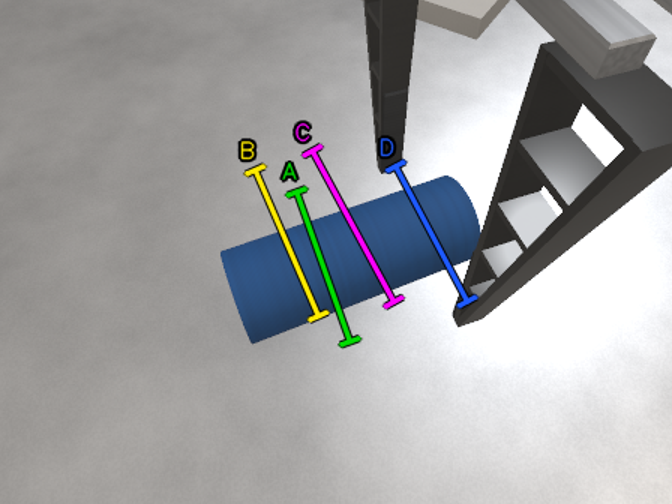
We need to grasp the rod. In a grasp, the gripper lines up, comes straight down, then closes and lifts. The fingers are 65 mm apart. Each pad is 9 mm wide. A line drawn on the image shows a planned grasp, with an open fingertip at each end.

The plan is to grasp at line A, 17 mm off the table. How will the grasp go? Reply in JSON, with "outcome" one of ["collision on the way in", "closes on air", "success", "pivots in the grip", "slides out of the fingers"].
{"outcome": "success"}
